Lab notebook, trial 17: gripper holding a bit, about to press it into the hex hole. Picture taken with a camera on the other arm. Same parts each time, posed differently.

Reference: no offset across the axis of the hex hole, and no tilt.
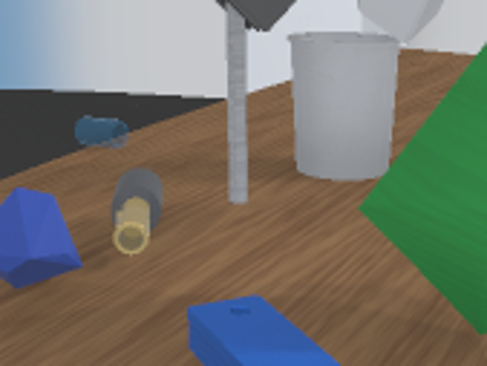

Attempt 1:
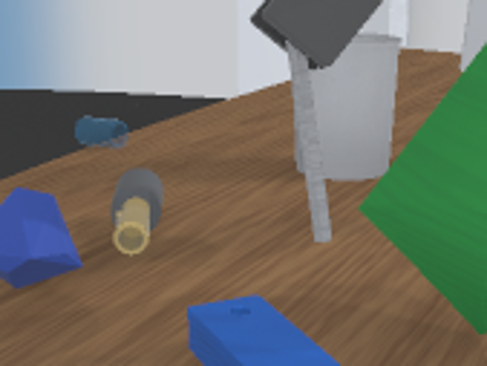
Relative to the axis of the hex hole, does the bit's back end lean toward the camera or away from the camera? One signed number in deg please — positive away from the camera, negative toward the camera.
3

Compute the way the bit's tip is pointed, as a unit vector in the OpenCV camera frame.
[0.16, 0.90, 0.41]

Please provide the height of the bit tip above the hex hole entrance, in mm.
20.8 mm

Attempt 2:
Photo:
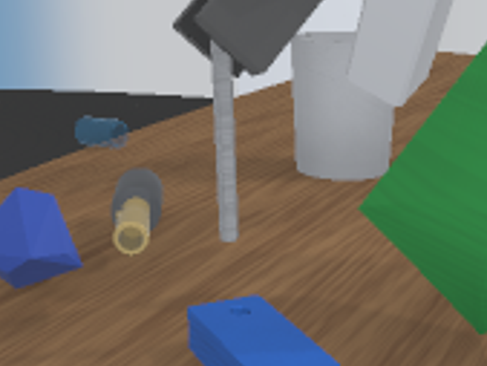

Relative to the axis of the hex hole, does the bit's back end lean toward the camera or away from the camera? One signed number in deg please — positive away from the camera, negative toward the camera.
-7

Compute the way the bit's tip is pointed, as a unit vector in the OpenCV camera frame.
[0.03, 0.82, 0.58]

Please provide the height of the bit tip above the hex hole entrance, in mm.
19.5 mm

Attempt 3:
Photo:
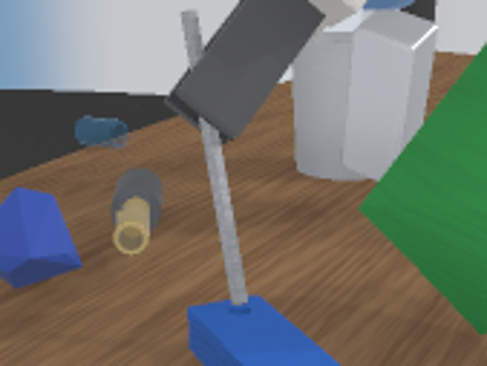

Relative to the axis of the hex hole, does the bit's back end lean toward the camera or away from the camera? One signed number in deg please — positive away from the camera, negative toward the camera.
19

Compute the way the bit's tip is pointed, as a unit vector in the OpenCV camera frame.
[0.17, 0.97, 0.16]

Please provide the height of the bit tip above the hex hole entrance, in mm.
1.3 mm

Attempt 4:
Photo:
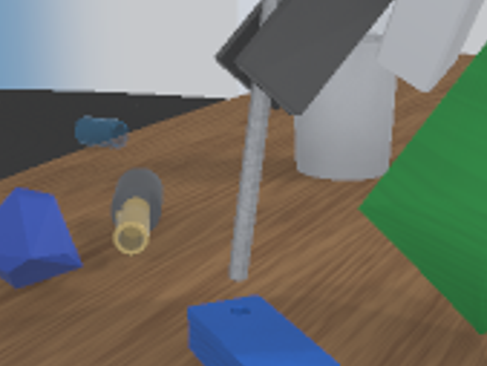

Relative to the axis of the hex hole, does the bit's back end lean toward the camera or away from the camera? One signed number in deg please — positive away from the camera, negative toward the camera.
-2

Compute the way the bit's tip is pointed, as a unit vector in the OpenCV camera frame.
[-0.12, 0.86, 0.49]

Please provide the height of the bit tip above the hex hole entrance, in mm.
10.2 mm

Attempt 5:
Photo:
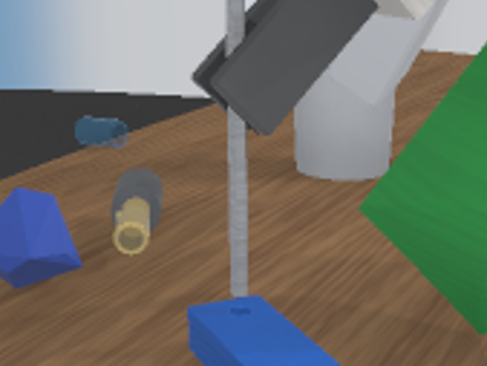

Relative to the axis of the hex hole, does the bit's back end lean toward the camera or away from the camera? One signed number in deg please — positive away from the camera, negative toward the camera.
0

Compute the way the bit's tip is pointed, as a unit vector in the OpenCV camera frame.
[0.01, 0.88, 0.47]

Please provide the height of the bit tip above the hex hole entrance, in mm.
4.4 mm

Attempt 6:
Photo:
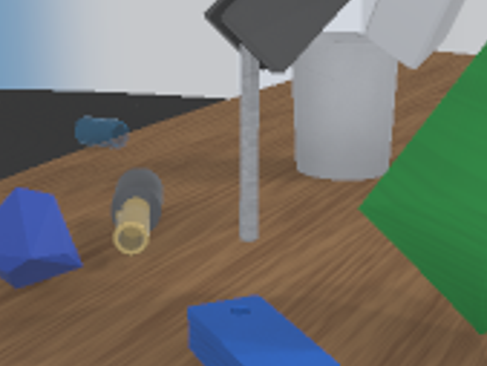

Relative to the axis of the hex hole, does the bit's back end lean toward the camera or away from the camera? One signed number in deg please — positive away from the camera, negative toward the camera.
-1

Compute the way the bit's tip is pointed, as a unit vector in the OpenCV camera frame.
[0.00, 0.87, 0.49]

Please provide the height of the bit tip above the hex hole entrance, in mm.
19.7 mm

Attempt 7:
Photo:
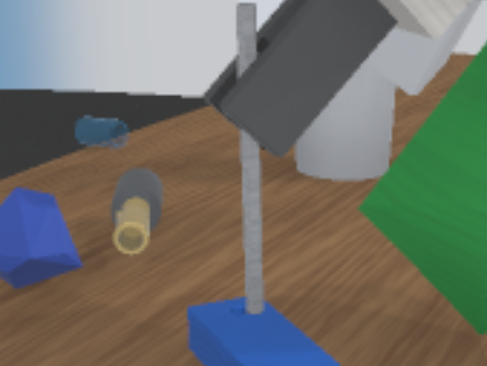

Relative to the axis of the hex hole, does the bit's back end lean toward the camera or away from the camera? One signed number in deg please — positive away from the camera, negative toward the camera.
-4

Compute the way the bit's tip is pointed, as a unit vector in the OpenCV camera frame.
[0.03, 0.85, 0.53]

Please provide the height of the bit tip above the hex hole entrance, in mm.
0.3 mm
